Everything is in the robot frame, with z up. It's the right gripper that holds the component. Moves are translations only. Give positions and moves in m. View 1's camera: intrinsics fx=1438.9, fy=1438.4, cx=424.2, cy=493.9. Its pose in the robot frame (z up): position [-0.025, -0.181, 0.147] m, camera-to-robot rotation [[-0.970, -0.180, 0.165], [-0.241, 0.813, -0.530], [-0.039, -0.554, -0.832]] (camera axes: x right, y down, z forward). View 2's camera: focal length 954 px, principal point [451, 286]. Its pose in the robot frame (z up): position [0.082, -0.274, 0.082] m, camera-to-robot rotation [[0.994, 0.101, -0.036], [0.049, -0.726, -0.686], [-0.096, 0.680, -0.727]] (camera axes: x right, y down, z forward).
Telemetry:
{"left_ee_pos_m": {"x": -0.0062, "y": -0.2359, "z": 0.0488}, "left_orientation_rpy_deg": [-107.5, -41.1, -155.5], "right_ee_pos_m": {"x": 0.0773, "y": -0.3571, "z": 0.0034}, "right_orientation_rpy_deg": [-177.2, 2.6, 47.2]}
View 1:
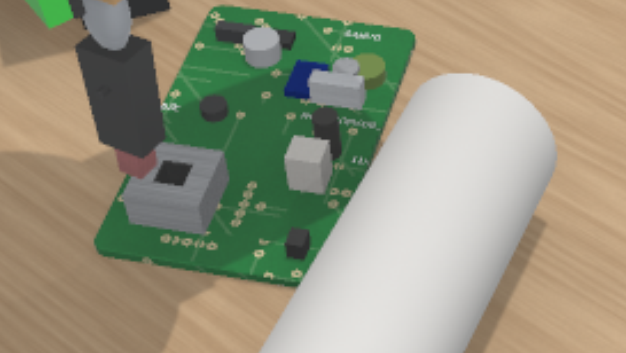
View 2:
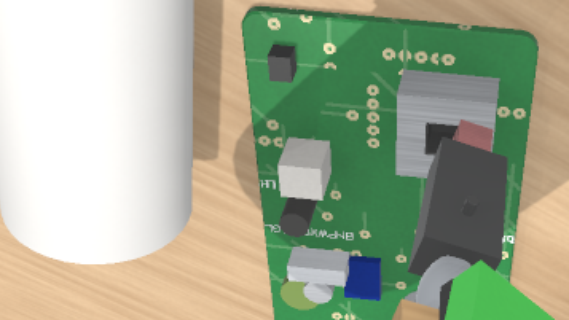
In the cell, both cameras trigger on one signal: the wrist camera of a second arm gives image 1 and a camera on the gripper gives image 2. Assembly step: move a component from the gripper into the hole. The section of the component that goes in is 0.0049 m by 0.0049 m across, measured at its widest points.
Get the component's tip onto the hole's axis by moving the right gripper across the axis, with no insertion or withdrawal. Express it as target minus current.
{"x": -0.0042, "y": -0.0043, "z": 0.0000}
